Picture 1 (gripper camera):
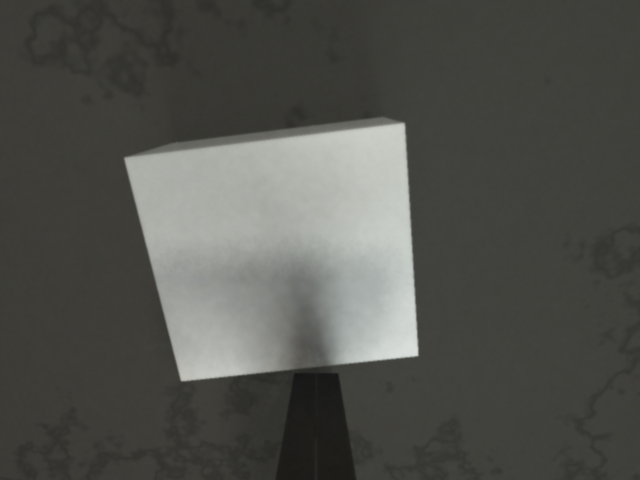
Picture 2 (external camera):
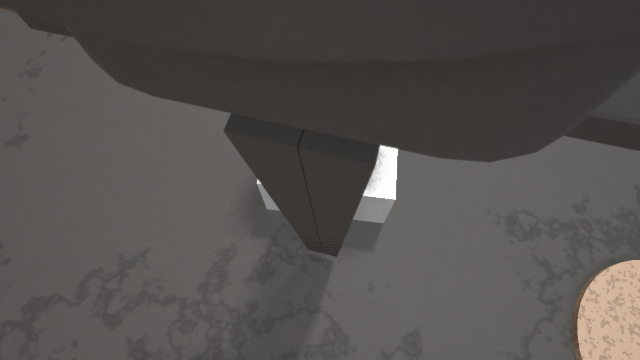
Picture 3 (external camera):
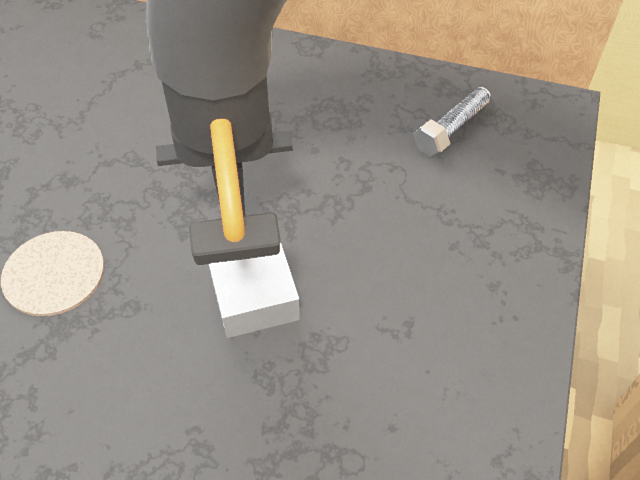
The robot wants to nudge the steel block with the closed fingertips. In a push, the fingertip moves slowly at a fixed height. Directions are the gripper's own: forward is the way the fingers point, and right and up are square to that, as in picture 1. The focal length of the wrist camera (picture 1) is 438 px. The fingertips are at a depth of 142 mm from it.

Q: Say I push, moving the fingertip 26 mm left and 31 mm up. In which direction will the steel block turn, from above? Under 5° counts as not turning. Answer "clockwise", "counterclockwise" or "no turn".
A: clockwise

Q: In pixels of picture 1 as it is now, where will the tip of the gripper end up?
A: (229, 292)

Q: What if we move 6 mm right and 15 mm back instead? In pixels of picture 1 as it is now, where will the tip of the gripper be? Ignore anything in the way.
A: (338, 413)
